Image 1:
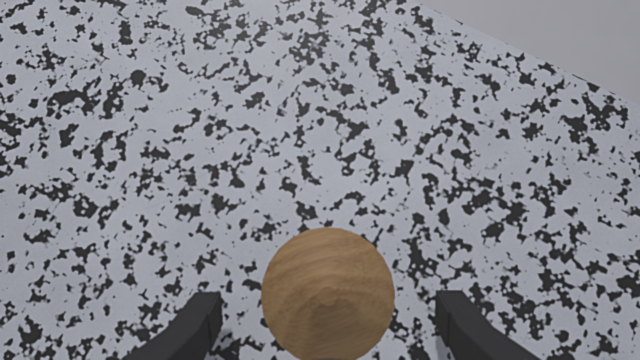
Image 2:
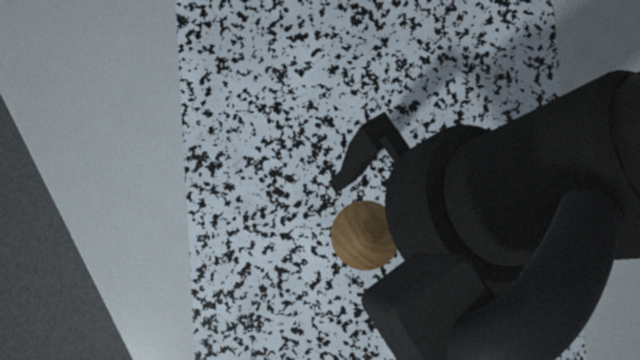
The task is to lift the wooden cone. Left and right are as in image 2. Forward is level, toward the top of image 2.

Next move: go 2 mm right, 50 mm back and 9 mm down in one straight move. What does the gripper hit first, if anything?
The wooden cone
